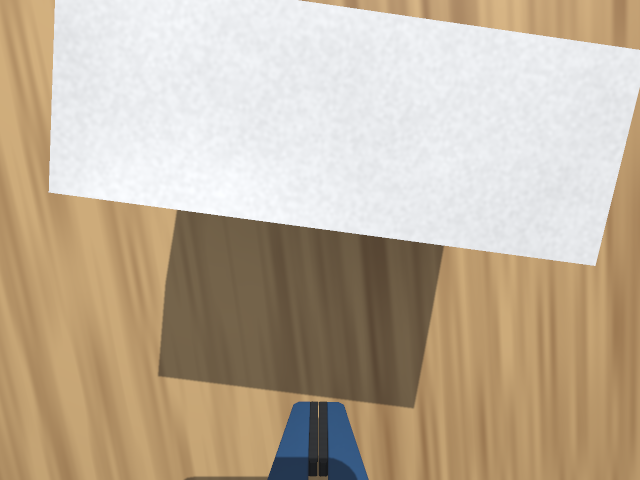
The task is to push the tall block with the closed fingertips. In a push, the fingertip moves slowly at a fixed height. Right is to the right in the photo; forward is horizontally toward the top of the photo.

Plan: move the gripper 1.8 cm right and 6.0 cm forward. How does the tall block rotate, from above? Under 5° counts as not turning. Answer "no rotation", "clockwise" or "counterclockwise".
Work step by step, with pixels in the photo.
The push goes from (318, 407) to (404, 148).
In the photo, it goes mostly up.
The center of mass is at (333, 127).
The push's line passes right of the center of mass.
Pushing up, right of the center of mass, turns it counterclockwise.
Answer: counterclockwise

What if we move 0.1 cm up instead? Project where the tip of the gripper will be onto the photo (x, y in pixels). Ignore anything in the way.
(318, 410)
